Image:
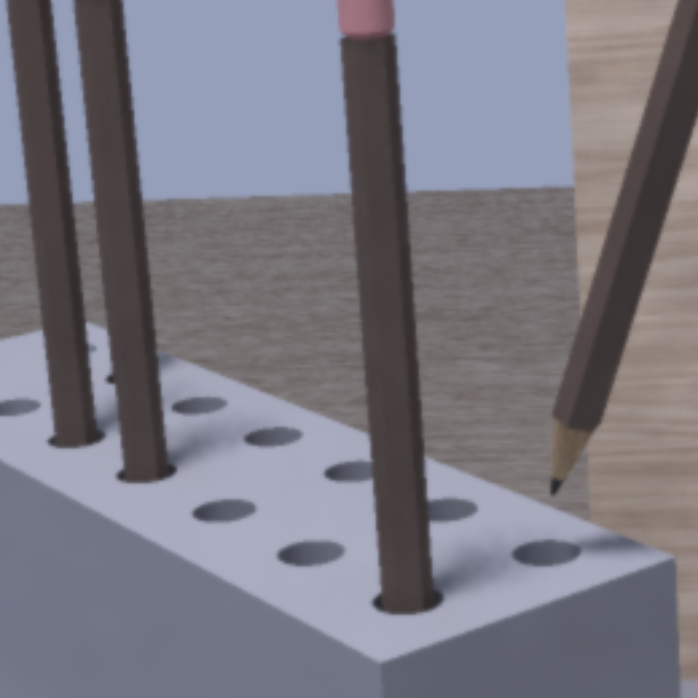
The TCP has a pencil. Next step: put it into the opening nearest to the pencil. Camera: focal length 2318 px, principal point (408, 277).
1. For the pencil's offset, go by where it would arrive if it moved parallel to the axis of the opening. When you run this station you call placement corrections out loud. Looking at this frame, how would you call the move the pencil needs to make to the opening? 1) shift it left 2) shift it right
1

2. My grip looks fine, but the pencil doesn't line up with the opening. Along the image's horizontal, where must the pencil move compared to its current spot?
To the left of it.

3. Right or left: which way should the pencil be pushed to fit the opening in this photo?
It should be pushed to the left.

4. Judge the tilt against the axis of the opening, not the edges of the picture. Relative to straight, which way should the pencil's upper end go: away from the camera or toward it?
Its upper end should go away from the camera.

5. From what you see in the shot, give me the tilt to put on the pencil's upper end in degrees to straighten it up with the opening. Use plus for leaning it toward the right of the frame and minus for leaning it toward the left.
-18°
